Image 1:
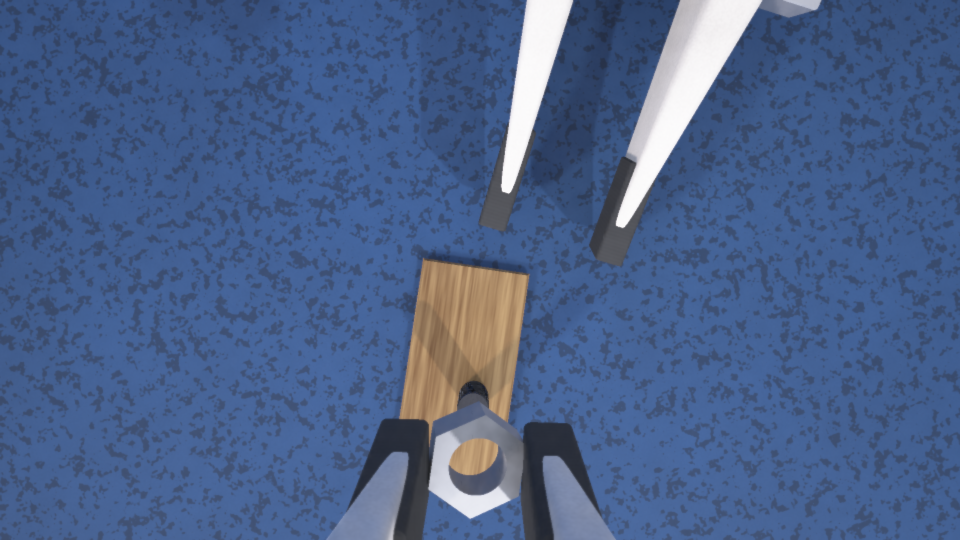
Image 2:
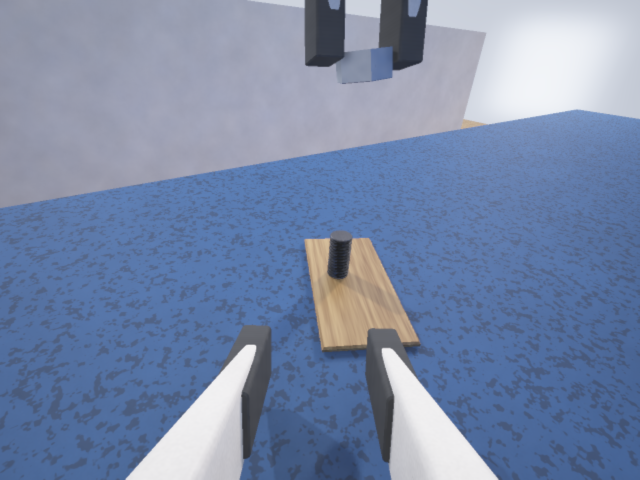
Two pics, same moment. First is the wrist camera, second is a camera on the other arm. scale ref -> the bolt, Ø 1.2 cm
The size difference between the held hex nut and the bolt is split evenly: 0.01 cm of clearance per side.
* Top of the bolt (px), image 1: (473, 408)
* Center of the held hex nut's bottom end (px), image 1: (471, 448)
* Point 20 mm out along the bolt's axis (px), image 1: (472, 422)
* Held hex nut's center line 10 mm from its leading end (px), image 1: (477, 466)
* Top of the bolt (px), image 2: (341, 235)
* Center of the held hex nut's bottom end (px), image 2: (363, 80)
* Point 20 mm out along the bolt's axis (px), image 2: (345, 200)
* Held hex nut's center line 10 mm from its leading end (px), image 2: (362, 50)
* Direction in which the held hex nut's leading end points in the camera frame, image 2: [0.10, 0.87, 0.48]
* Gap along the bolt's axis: 73.9 mm
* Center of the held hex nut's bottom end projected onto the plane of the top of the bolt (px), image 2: (345, 242)
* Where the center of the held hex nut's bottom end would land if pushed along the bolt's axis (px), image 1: (474, 387)

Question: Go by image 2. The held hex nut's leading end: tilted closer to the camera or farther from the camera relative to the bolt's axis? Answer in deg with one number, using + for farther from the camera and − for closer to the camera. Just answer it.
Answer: -1.1

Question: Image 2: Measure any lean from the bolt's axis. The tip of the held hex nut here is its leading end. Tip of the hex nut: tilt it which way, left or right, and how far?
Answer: 9.4° to the left

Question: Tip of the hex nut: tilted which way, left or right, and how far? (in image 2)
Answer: 9.4° to the right

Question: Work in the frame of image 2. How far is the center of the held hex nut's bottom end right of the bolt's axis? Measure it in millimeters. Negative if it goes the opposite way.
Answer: +2.4

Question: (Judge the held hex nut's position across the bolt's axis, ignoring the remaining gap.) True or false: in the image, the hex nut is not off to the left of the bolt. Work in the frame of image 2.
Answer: True

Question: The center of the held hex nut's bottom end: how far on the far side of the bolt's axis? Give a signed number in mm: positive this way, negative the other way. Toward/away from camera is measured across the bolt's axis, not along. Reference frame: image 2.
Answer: -7.2

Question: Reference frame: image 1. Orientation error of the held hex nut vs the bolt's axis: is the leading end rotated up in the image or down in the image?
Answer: Up

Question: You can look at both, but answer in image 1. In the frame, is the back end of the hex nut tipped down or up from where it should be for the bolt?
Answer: down
